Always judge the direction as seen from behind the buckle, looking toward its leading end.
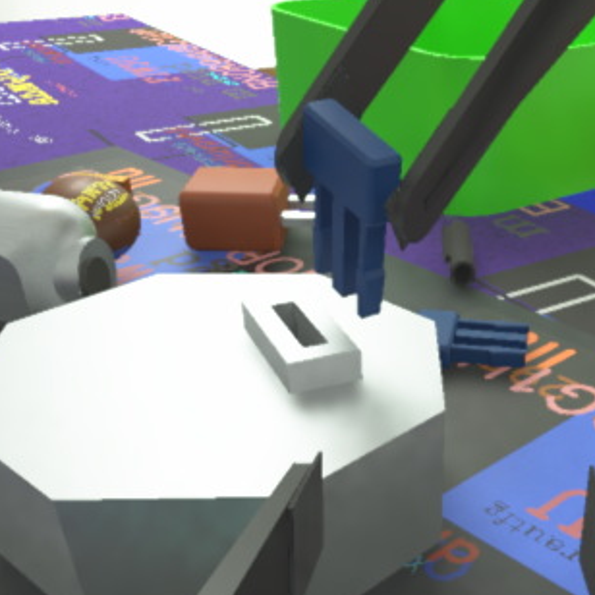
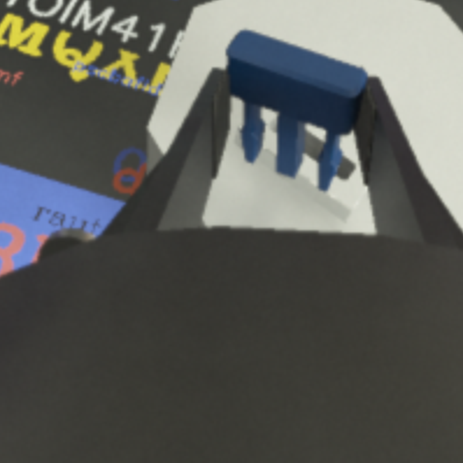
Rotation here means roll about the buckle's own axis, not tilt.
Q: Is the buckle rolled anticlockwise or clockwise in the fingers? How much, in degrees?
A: Clockwise, 21.4°
